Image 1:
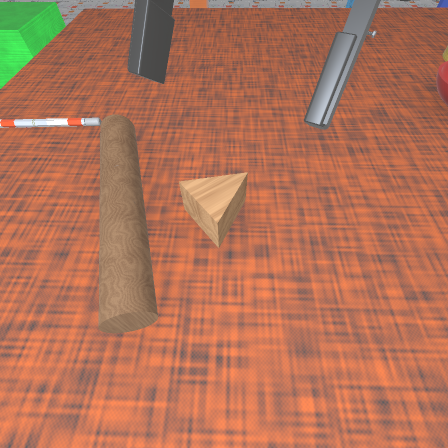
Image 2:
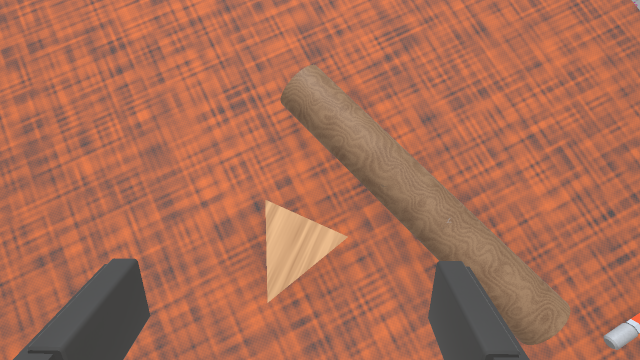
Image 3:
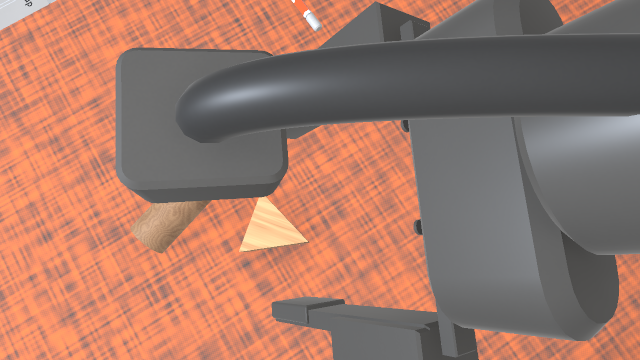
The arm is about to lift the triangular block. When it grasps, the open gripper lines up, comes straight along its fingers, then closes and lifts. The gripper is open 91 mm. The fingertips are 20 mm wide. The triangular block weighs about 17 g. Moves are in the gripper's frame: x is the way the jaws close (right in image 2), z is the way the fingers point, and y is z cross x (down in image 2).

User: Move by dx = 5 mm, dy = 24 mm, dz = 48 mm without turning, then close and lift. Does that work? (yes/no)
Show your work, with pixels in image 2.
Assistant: Open fingertips: [212, 262] and [405, 264]
Their height above the table: 30 mm
Way in: clear.
The fingers overlap it by 7 mm from their tips.
They meet a corner or a slope.
That's too steep for friction to hold.
Answer: no
